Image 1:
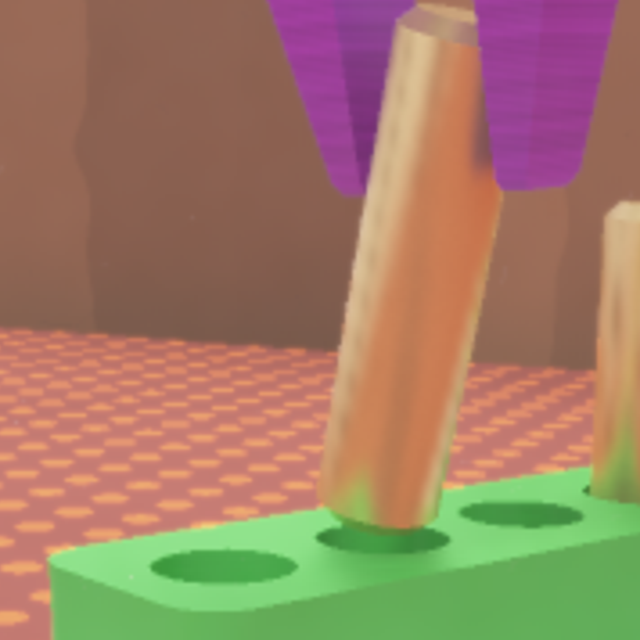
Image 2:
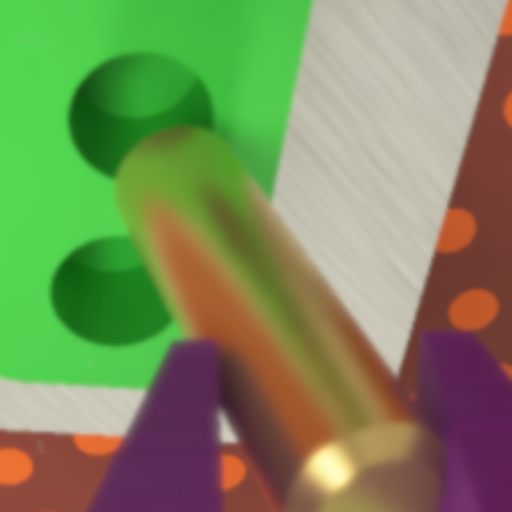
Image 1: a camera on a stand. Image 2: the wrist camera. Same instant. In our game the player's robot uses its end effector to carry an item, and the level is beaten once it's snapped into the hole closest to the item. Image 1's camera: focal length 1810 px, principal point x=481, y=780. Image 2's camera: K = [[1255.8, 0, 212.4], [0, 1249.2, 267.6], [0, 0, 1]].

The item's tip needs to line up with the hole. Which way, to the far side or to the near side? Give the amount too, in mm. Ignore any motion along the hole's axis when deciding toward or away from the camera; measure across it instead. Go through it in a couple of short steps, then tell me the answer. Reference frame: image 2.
Image 2: leading end at x=172, y=176, hole at x=141, y=120
Image 1: leading end at x=374, y=517, hole at x=383, y=538
Let g be the gap along the axis, d the offset away from image 2's camera, and s the offset to the right in image 2
s ≈ 2.7 mm
In image 2 it looks 6.9 mm out along the axis: 0.45 g + 0.9 d - 0.02 s = 6.9
In image 1 it looks 2.4 mm out along the axis: 0.97 g - 0.18 d - 0.13 s = 2.4
Solving: g = 3.9 mm, d = 5.8 mm
Answer: 5.8 mm to the near side

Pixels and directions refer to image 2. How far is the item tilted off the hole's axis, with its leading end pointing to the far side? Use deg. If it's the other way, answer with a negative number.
-2

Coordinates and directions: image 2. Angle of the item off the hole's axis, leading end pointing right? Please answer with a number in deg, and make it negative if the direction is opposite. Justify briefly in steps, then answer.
Leading end at x=172, y=176
50 mm back along its center line: x=342, y=453
If it were straight, that would be at x=212, y=467
The difference has a component of 132.2 px right
At about 11.91 px/mm, that's 132.2 / 11.91 = 11.1 mm
Its back end leans asin(11.1 / 50) = 13° that way, so its leading end points left
Answer: -13
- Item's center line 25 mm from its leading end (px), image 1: x=412, y=315
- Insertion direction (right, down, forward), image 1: [-0.03, 0.94, 0.35]
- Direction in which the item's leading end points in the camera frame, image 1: [-0.20, 0.86, 0.47]
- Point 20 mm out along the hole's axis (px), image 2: x=150, y=206
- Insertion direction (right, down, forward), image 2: [-0.09, -0.55, 0.83]
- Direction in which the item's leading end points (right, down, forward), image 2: [-0.31, -0.53, 0.79]
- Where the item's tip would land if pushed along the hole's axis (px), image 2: x=170, y=160
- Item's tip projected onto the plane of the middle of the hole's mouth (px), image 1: x=374, y=549
